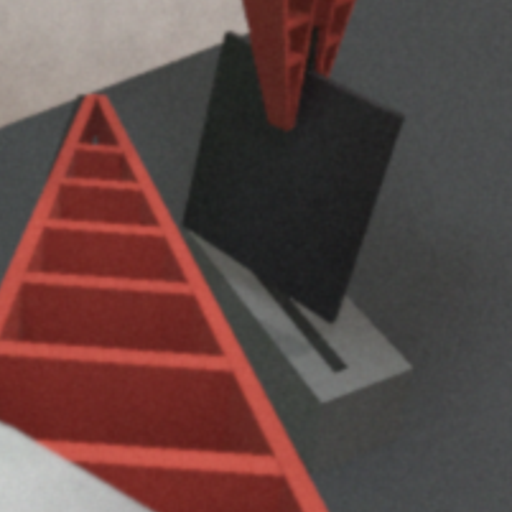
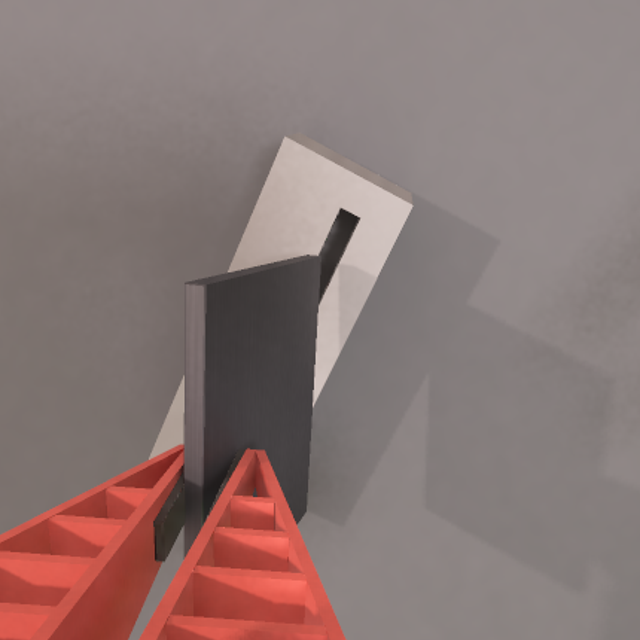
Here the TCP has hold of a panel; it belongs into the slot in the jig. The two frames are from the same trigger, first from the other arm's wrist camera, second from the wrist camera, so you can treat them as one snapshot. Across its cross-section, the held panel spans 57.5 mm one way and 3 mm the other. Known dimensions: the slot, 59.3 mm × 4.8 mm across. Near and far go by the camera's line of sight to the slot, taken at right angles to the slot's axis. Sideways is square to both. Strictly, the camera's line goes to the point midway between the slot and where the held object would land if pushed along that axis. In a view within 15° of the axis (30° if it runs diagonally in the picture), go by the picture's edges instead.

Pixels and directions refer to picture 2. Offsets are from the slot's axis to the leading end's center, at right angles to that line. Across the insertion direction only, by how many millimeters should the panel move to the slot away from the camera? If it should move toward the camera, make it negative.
-7.6 mm
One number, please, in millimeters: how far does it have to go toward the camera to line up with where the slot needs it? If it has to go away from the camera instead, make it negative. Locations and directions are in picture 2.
+7.6 mm
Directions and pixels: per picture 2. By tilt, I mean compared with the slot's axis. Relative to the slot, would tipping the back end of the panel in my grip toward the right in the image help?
Yes
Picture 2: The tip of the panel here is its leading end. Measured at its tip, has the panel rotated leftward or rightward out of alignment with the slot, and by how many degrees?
Rightward, 10°
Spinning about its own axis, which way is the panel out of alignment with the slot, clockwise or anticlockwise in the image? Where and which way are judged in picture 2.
It's out anticlockwise.
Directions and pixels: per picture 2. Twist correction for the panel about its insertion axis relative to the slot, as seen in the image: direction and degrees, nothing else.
clockwise 23°
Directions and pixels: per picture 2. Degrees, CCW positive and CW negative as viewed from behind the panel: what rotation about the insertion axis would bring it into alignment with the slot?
-23°
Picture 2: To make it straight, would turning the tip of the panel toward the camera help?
Yes
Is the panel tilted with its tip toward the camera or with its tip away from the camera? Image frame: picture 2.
It's tilted 2° with its tip away from the camera.
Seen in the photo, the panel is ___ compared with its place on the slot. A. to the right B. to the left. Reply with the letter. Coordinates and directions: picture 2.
A
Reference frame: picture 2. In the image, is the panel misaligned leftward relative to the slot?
No
